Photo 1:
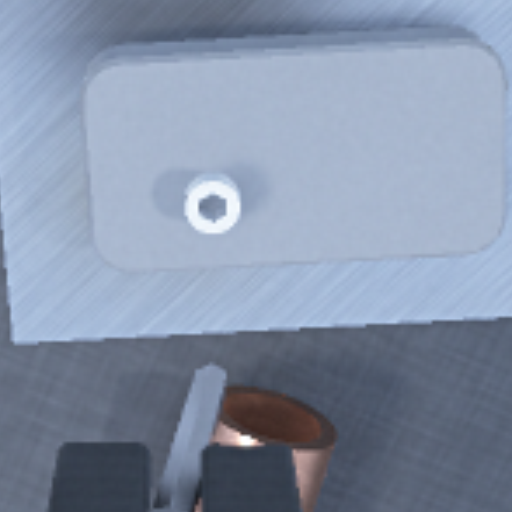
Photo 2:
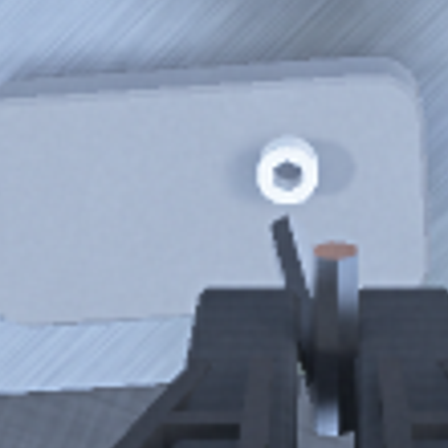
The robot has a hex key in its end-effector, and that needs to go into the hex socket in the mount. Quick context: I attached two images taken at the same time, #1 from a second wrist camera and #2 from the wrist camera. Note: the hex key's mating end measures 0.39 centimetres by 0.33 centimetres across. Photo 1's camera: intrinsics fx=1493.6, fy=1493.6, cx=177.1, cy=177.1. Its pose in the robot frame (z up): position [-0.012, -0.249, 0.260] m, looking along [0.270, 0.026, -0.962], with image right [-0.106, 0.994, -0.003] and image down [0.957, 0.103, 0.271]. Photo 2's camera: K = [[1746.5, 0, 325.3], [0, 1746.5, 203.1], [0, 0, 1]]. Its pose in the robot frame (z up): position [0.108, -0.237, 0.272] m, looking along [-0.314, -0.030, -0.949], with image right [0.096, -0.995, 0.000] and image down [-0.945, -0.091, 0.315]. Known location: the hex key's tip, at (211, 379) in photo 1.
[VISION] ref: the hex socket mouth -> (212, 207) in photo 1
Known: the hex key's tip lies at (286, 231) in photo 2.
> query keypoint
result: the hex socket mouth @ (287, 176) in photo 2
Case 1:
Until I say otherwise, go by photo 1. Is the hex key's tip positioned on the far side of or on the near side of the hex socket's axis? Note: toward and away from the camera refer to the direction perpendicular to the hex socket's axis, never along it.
far side
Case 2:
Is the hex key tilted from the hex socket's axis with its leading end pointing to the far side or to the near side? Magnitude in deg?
far side, 3 degrees
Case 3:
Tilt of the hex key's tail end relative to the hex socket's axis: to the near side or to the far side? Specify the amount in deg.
near side, 3 degrees
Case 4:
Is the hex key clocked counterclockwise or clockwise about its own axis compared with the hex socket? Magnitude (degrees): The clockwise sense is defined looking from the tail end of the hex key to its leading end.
Hard to tell from this view: probably between 28 degrees clockwise and 1 degree counterclockwise. A closer look or another angle would help.
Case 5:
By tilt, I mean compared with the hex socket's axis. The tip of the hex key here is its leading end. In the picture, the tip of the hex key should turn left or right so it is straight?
left
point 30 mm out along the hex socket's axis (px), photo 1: (218, 285)
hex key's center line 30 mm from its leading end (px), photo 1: (176, 502)
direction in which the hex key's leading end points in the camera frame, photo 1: [0.13, -0.23, 0.96]
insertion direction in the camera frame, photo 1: [0.00, -0.27, 0.96]
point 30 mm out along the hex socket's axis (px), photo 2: (281, 262)
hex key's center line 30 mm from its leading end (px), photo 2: (324, 365)
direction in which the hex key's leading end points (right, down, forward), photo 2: [-0.12, -0.35, 0.93]
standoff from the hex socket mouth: 40.3 mm
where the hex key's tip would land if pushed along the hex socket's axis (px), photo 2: (293, 120)
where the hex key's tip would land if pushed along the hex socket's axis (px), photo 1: (206, 257)
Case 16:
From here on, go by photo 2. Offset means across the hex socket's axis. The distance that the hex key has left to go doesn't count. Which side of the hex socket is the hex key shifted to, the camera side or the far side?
The camera side, 7.0 mm.
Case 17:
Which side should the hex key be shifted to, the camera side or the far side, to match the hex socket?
The far side, 7.0 mm.
